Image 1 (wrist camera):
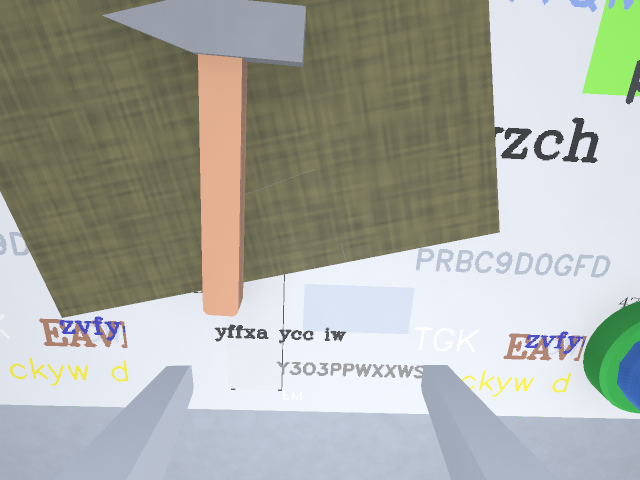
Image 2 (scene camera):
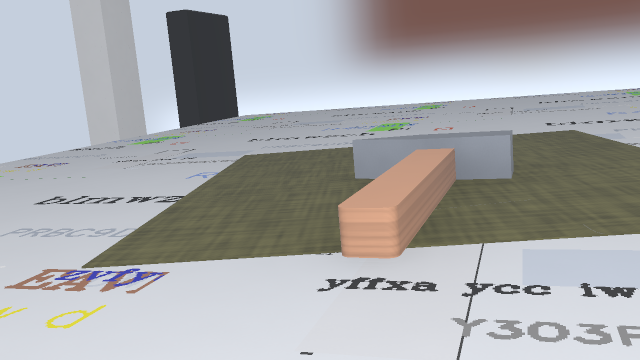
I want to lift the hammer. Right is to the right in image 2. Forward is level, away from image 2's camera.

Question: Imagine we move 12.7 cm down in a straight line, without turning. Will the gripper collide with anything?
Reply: No
